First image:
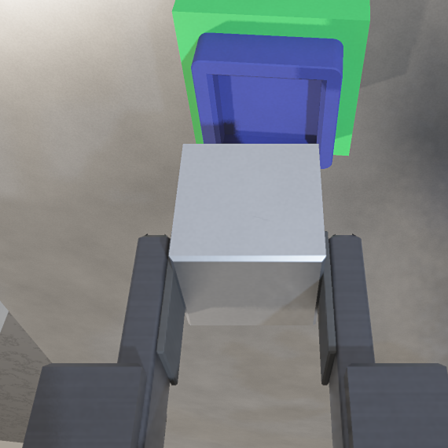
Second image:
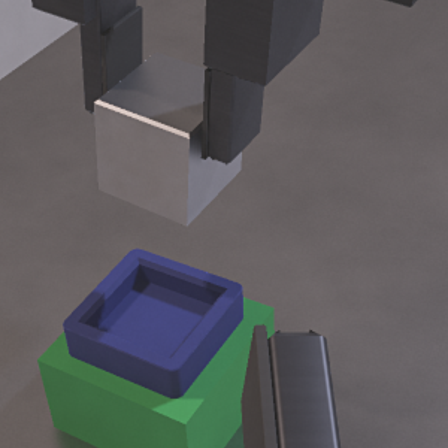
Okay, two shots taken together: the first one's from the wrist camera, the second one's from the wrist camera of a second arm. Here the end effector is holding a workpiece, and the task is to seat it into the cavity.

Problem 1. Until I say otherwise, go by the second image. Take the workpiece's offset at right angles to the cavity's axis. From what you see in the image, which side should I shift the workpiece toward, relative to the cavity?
The left

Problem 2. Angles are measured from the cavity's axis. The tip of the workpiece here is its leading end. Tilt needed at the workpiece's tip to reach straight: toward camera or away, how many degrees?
Toward, 2°

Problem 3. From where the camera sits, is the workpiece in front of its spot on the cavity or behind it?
behind

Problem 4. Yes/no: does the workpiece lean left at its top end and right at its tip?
no

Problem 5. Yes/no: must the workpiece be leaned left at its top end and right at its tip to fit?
yes

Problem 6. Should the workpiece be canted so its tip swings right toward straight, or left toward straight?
Right
